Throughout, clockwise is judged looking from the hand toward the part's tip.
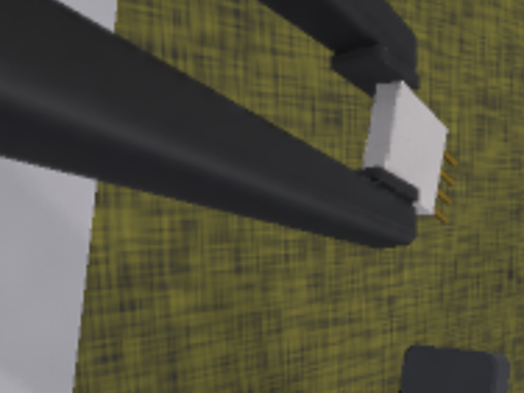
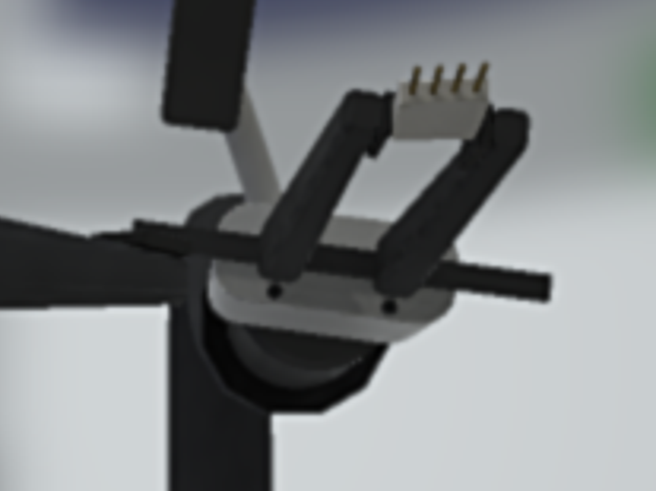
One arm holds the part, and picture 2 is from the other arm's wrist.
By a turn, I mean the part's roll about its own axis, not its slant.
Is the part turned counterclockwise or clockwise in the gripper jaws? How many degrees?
Clockwise, 7.1°
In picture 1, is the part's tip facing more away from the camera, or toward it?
Away
